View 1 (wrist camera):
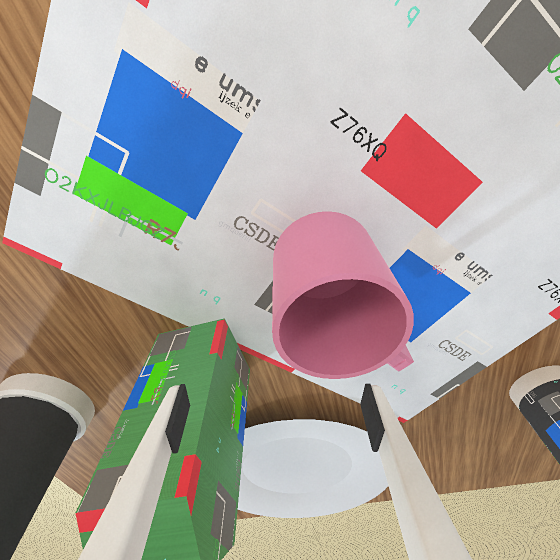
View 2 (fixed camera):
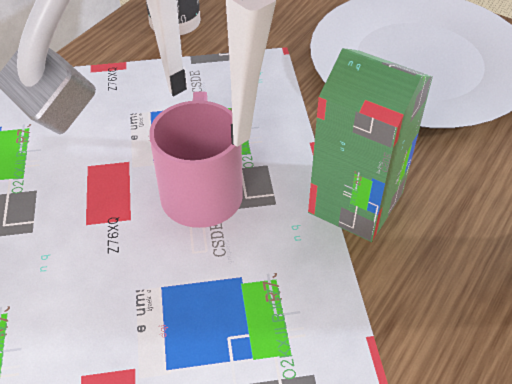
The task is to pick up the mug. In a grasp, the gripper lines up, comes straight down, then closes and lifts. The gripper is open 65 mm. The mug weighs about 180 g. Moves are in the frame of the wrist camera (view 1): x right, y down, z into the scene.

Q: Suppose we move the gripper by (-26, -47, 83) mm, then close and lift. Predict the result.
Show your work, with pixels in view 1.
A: Open fingertips: (186, 272) and (287, 272)
Their height above the table: 28 mm
Way in: clear.
The fingers overlap it by 50 mm from their tips.
Width at the pads: 2 mm
Once gripped, the pads press on it head-on.
Weight: about 180 g
Center of mass: (336, 289), 40 mm horizontally from the middle of where it's gripped
The pads can hold that.
Answer: It's held firmly, and lifts cleanly.
